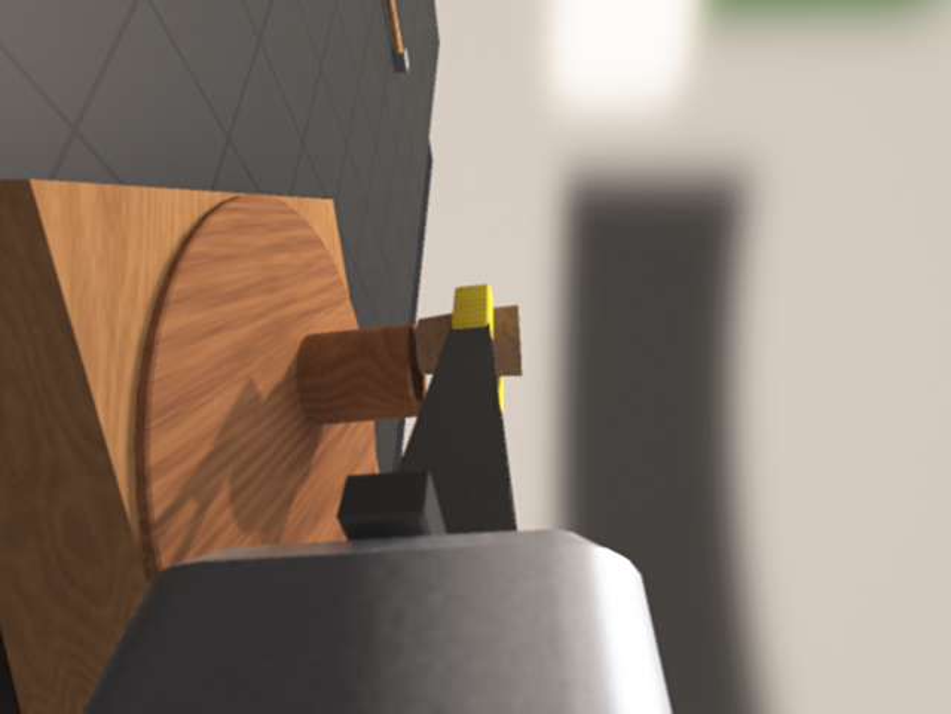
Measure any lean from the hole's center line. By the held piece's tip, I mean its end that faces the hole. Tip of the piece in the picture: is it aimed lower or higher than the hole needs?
higher
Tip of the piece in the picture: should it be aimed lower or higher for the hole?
lower
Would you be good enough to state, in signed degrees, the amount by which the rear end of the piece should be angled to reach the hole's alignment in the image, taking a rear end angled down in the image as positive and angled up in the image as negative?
-2°
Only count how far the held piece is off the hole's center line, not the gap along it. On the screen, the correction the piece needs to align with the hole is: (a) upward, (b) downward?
(b) downward
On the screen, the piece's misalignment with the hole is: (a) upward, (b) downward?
(a) upward
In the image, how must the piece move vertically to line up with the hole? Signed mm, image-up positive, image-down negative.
-7.2 mm
